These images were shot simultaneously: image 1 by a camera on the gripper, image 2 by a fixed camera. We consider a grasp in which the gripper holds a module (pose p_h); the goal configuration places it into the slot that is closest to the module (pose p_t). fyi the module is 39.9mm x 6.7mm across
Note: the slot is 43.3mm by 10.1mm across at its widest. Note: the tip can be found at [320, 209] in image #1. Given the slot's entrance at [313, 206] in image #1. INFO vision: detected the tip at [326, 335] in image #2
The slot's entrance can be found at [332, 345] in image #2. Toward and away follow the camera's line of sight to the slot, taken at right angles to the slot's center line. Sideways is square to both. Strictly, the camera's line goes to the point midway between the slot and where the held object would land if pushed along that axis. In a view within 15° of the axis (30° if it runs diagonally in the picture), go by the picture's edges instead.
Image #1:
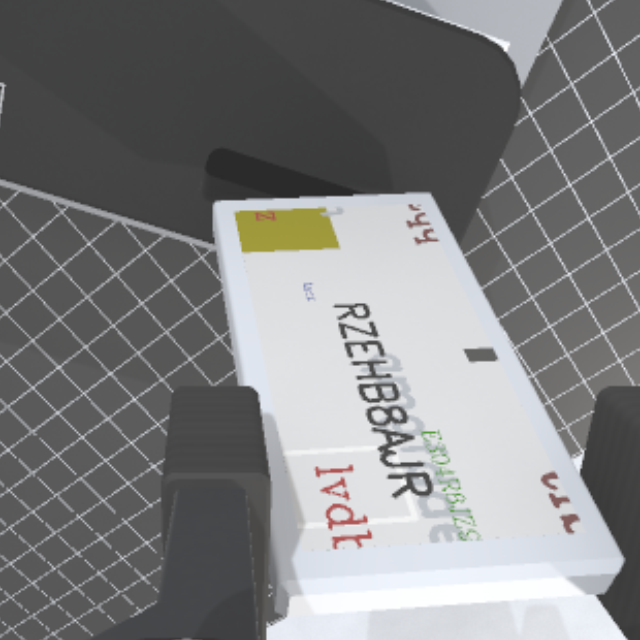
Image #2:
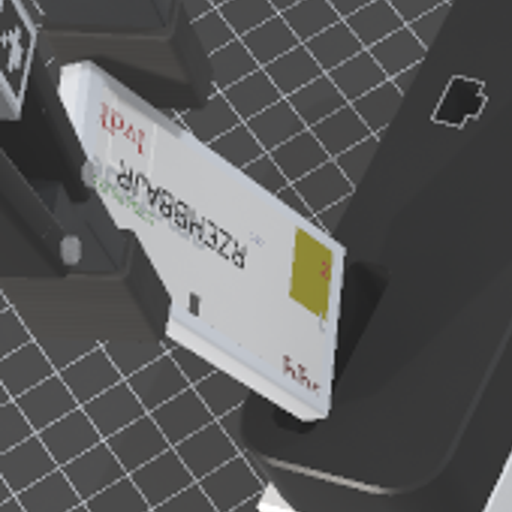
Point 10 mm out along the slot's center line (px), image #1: [317, 220]
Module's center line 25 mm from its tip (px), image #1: [348, 290]
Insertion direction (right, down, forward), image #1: [0.03, -0.52, 0.86]
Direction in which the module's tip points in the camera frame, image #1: [-0.09, -0.73, 0.68]
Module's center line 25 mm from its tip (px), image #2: [253, 285]
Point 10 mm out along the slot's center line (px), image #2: [316, 320]
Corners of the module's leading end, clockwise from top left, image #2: [325, 256], [343, 253], [327, 415], [309, 418]
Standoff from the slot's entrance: 6 mm
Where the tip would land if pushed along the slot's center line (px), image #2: [335, 349]
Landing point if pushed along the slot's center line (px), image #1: [318, 201]

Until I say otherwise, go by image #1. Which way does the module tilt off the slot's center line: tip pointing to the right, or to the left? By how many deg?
1° left

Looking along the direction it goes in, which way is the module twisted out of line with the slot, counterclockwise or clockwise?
It's twisted 17° counterclockwise out of line.

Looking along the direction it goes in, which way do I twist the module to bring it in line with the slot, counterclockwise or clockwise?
Twist it 17° clockwise.

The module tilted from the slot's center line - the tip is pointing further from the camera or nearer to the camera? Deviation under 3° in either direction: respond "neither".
Nearer

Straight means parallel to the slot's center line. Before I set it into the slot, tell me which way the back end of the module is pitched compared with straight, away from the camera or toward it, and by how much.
Away from the camera by 17°

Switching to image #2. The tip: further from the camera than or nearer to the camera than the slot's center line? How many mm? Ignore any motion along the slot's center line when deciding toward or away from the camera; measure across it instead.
1 mm nearer

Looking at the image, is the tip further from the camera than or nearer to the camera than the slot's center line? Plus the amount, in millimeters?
1 mm nearer
